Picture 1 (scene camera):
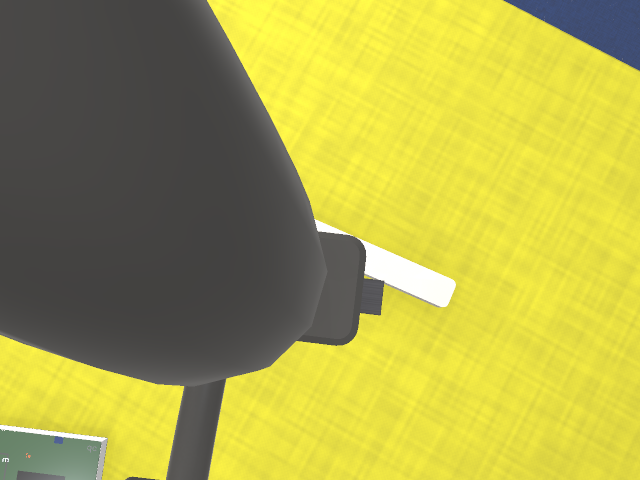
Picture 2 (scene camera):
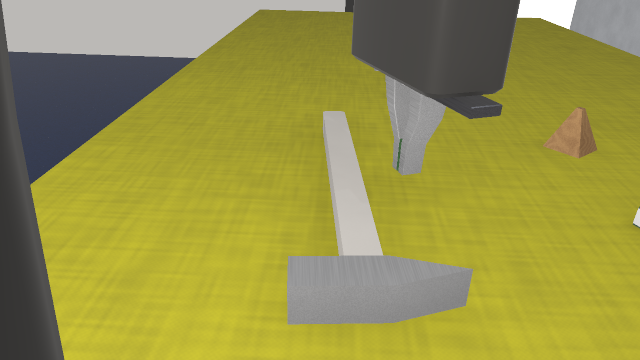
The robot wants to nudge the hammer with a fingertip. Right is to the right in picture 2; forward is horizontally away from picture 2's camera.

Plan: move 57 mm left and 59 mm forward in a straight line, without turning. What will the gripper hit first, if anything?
The hammer
